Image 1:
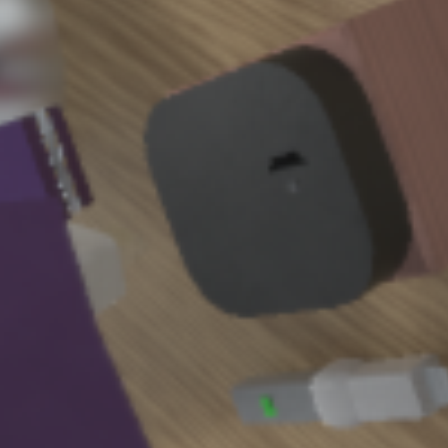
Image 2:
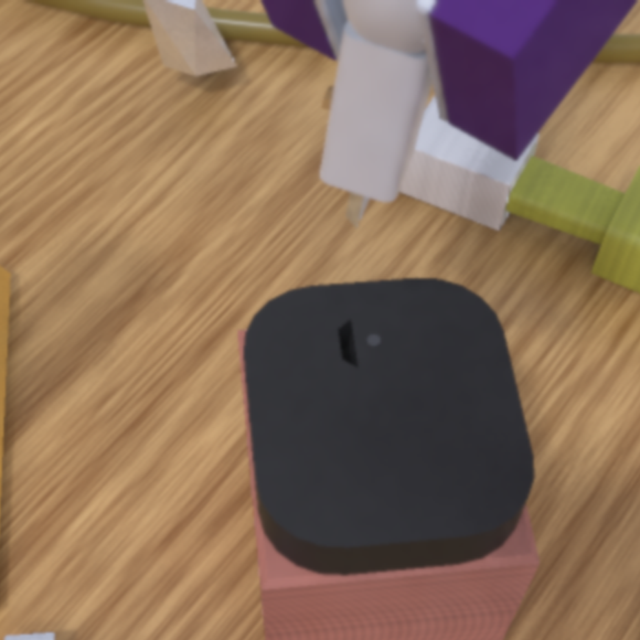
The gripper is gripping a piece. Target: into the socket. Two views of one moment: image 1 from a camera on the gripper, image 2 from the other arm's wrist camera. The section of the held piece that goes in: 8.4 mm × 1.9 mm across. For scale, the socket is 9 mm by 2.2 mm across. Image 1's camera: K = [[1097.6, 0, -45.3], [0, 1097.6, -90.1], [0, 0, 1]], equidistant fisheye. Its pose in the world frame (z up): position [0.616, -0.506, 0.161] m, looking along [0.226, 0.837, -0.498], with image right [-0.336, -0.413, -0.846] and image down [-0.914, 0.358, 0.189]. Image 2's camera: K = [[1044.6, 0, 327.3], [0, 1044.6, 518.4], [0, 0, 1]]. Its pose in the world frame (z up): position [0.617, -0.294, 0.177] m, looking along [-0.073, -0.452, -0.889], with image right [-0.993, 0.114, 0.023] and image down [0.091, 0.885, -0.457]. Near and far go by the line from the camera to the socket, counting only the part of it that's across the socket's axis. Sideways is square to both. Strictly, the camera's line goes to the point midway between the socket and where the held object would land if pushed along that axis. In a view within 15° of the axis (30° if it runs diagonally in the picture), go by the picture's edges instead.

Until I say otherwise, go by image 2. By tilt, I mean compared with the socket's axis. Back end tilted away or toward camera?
away
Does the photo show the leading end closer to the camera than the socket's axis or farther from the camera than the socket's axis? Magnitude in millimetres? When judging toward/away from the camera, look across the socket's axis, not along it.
closer, 1 mm
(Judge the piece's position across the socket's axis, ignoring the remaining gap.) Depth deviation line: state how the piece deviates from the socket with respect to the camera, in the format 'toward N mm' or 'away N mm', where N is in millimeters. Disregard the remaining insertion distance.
toward 1 mm
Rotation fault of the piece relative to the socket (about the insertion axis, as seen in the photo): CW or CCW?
CW
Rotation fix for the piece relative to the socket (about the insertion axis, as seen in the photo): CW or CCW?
CCW
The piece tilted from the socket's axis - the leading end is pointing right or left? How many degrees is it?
left, 6 degrees
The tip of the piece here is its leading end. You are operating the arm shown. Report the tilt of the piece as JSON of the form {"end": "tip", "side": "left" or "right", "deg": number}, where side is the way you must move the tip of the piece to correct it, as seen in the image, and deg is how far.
{"end": "tip", "side": "right", "deg": 6}
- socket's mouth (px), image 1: (285, 161)
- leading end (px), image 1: (127, 235)
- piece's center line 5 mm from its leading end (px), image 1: (100, 253)
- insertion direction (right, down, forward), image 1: [0.85, -0.19, 0.50]
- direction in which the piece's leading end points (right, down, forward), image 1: [0.78, -0.28, 0.56]
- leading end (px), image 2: (358, 205)
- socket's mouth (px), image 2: (347, 343)
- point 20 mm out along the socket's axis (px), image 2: (353, 250)
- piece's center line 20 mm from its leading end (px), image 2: (389, 59)
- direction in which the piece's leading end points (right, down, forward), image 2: [-0.14, 0.51, 0.85]
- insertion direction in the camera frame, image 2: [-0.02, 0.46, 0.89]
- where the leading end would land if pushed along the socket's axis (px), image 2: (348, 350)
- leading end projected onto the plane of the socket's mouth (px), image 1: (279, 163)
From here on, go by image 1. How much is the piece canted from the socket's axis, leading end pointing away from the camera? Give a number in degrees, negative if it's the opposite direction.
2
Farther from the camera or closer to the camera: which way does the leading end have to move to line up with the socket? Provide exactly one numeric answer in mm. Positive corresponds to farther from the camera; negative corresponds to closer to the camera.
-1
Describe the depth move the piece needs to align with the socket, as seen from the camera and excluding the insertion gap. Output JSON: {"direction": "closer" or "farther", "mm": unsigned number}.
{"direction": "closer", "mm": 1}
